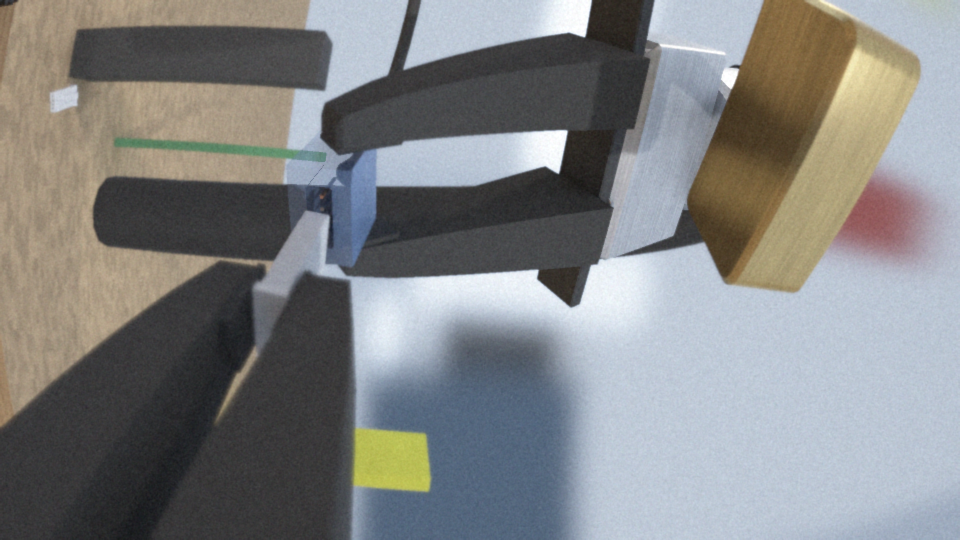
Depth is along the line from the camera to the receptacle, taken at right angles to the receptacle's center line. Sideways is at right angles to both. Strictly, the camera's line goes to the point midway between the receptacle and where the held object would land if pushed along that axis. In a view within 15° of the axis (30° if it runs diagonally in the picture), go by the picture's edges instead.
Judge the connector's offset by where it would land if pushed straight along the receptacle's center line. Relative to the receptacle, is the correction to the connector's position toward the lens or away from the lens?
Toward the lens
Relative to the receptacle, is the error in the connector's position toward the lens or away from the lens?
Away from the lens
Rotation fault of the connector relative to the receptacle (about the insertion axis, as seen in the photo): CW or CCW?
CW
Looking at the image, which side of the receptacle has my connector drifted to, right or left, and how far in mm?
Right, 1.9 mm
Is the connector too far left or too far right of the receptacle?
right
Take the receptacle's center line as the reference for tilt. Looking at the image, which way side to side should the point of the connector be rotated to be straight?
Right
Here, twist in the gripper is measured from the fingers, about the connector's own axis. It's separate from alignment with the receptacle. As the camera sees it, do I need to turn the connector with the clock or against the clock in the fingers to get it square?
against
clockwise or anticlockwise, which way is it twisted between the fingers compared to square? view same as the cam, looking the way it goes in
clockwise
